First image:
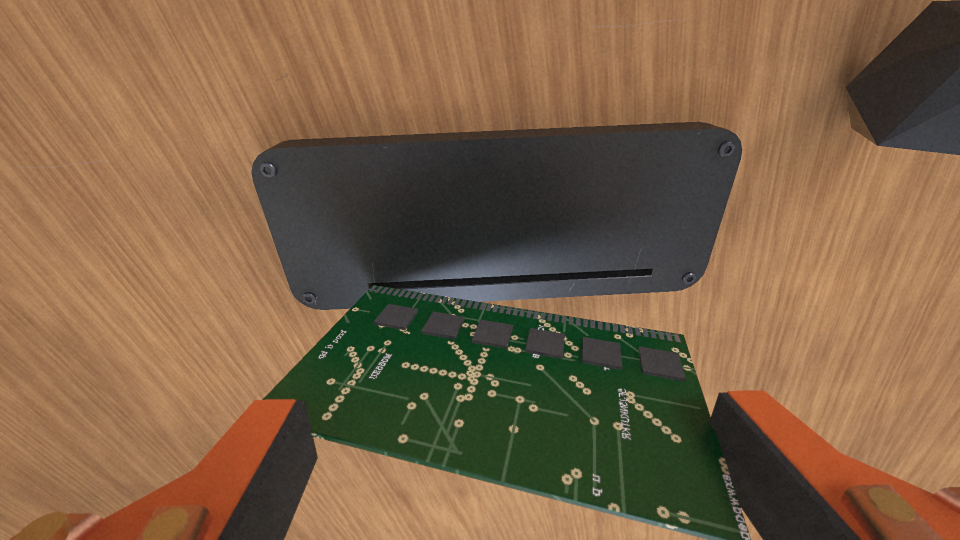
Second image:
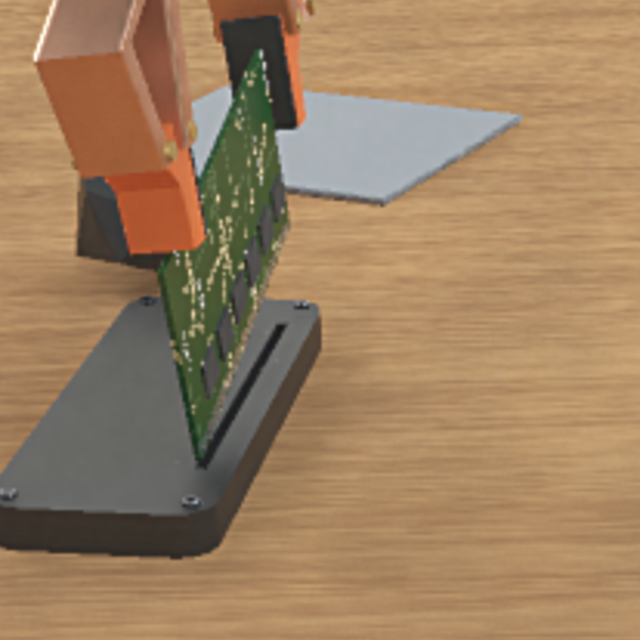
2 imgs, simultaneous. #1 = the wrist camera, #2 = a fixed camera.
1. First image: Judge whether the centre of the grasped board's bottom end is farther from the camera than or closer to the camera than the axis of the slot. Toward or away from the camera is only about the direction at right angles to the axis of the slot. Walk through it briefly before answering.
The first image: leading end at [514, 309], slot at [511, 279]
The second image: leading end at [245, 336], slot at [244, 391]
Let g be the gap along the axis, d the offset away from the first image's camera, and s the offset to the right in the first image
s ≈ -0.9 mm
In the first image it looks 8.9 mm out along the axis: 0.54 g + 0.84 d + 0.01 s = 8.9
In the second image it looks 13.1 mm out along the axis: 0.93 g - 0.02 d + 0.37 s = 13.1
Solving: g = 14.5 mm, d = 1.3 mm
Answer: farther
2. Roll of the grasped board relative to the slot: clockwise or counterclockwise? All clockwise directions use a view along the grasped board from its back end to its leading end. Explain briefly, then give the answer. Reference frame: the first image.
Across its leading end, its midline runs from [380, 287] to [673, 334]
Matched to the slot, that would run from [381, 293] to [675, 328]
So it's rolled about 3° clockwise
Answer: clockwise
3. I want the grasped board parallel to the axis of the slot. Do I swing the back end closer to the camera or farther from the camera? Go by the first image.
farther
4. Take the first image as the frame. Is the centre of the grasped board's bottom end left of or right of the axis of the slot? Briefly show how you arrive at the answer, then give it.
Leading end at [514, 309], slot at [511, 279]
Gap along the axis ≈ 14.5 mm
Pushed straight in, it lands at [509, 283]
Its miss has a component of 2.7 px left
Scale that way ≈ 3.03 px/mm
Offset = 2.7 / 3.03 = 0.9 mm
Answer: left
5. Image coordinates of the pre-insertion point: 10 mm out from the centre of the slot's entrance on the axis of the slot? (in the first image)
[515, 297]
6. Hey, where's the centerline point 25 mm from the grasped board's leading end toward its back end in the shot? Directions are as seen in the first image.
[497, 366]
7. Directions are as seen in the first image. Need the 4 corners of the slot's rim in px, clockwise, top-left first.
[372, 283], [649, 269], [647, 276], [373, 290]
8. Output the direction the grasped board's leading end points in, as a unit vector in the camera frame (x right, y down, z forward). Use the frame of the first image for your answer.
[0.25, -0.47, 0.85]
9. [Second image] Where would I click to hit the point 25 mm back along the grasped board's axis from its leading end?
[230, 253]
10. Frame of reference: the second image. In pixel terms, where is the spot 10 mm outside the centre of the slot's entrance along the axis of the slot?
[242, 353]
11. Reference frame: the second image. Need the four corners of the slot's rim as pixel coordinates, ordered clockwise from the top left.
[276, 325], [286, 325], [206, 466], [195, 465]
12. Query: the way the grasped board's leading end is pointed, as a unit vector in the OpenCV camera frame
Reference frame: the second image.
[0.14, 0.80, 0.58]
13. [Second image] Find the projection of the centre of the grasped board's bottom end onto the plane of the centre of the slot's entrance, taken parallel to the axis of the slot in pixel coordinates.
[248, 392]
